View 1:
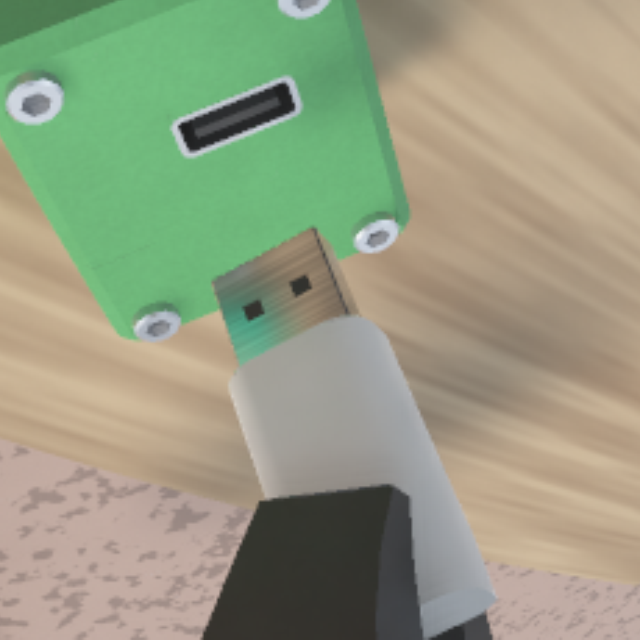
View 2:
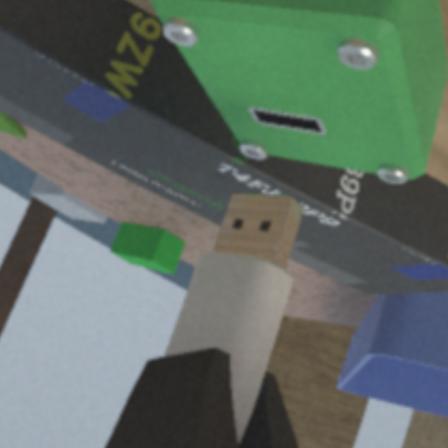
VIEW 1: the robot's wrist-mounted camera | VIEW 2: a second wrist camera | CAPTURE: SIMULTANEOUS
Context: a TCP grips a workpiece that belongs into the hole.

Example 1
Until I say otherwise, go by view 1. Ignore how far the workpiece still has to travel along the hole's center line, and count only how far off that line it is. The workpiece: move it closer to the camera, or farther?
Closer
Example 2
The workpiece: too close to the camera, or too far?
Too far
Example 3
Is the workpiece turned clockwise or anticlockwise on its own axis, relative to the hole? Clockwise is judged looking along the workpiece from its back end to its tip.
anticlockwise
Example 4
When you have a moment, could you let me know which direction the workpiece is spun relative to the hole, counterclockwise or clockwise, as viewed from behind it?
Counterclockwise
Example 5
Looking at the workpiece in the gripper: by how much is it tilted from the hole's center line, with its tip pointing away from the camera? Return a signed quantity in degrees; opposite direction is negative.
-2.8
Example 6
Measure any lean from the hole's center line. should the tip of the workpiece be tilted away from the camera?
yes
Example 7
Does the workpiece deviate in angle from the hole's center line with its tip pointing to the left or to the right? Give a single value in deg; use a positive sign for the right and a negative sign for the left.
3.0
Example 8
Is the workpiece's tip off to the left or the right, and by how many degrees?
The right, 3.0°
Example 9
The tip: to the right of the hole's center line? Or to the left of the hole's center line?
left
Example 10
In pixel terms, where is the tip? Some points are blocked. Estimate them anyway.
[270, 261]
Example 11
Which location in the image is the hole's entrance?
[237, 117]
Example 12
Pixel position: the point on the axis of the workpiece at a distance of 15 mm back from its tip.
[316, 385]
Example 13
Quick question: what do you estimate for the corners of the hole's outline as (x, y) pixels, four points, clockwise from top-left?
[176, 124], [286, 80], [296, 110], [189, 153]
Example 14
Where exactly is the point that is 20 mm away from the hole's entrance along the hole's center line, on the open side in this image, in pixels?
[300, 255]
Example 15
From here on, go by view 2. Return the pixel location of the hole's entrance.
[287, 120]
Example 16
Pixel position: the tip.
[267, 200]
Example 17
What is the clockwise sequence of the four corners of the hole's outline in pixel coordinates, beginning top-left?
[252, 109], [317, 119], [322, 132], [259, 121]
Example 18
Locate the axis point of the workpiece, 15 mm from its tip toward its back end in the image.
[241, 282]
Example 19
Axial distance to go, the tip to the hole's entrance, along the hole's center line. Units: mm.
16.7 mm
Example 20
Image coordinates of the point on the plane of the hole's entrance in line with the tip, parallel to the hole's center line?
[297, 113]
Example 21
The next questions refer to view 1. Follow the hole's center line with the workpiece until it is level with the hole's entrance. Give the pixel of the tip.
[221, 148]
